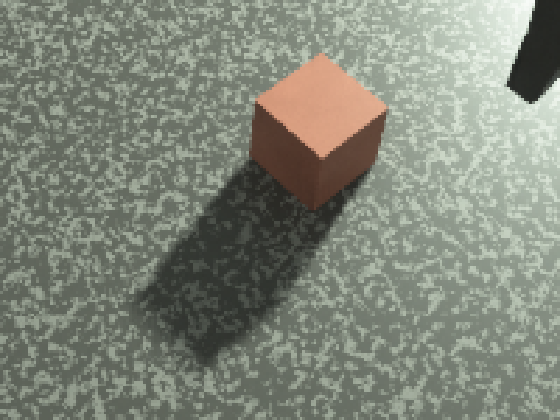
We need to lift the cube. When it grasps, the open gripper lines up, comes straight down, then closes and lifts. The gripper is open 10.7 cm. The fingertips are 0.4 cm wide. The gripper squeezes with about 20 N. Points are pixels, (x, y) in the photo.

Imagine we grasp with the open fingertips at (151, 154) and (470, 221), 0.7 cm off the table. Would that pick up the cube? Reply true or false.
false
